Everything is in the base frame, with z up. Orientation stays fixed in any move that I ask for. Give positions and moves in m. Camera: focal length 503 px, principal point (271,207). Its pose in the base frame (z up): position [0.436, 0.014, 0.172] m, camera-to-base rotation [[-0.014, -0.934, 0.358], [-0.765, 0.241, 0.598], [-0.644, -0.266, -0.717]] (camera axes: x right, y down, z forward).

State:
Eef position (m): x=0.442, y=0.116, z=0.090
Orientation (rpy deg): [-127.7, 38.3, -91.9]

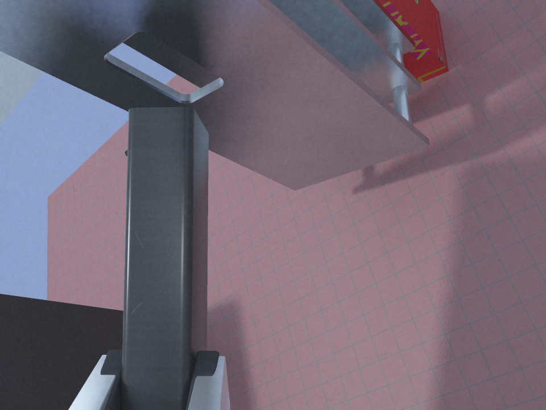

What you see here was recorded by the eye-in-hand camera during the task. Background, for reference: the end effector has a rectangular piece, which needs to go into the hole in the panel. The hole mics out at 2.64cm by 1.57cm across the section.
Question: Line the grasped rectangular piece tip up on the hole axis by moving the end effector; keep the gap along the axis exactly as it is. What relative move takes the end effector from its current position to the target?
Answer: x=0.000, y=-0.003, z=0.005
